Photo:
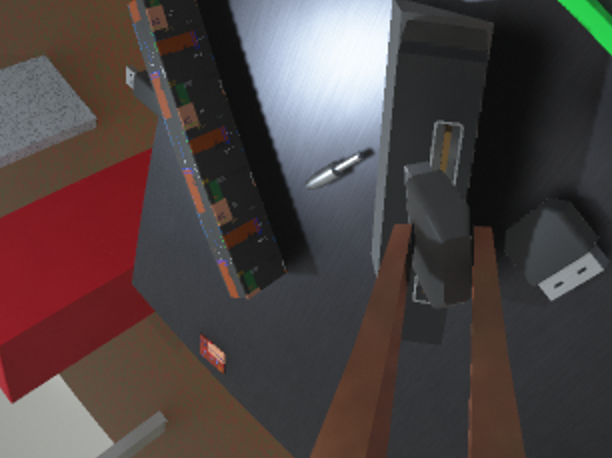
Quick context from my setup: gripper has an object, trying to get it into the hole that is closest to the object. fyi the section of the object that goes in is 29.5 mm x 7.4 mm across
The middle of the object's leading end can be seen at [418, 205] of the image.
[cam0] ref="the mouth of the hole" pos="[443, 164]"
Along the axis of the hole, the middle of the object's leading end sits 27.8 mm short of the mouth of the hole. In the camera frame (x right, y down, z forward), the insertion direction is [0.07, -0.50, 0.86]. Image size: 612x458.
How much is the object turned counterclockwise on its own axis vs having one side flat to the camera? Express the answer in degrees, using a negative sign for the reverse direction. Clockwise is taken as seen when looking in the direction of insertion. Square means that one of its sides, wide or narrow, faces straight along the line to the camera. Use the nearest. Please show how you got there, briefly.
Across its leading end, its midline runs from [407, 208] to [430, 203]
Square to the camera, that would run from [408, 211] to [429, 199]
So it's rolled about 22° clockwise
=> -22
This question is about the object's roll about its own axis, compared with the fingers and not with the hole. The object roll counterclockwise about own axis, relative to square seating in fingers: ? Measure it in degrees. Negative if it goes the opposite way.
3
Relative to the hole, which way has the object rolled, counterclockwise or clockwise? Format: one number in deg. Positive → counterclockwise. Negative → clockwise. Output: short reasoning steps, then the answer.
Across its leading end, its midline runs from [407, 208] to [430, 203]
Matched to the hole, that would run from [407, 206] to [430, 204]
So it's rolled about 9° counterclockwise
=> 9
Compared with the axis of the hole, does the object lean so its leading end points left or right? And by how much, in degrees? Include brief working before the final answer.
Leading end at [418, 205]
30 mm back along its center line: [451, 262]
If it were straight, that would be at [410, 264]
The difference has a component of 41.0 px right
At about 3.77 px/mm, that's 41.0 / 3.77 = 10.9 mm
Its back end leans asin(10.9 / 30) = 21° that way, so its leading end points left
=> left, 21 deg
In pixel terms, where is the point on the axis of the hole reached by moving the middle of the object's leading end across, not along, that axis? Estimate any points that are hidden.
[439, 207]
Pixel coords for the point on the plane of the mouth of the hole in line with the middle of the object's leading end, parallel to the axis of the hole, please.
[425, 163]
